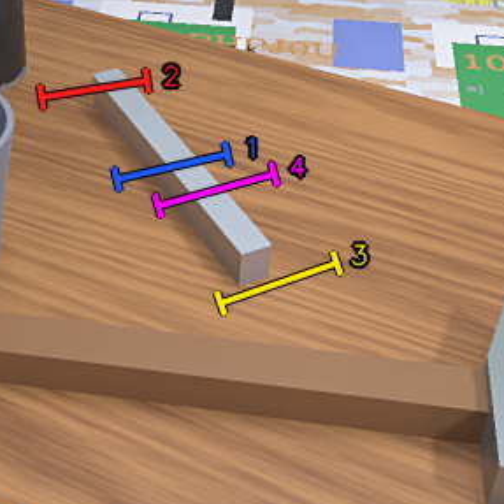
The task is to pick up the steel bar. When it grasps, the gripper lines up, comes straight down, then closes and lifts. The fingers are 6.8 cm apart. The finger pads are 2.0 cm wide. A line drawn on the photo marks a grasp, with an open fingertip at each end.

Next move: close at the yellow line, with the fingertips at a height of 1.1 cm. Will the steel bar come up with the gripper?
No
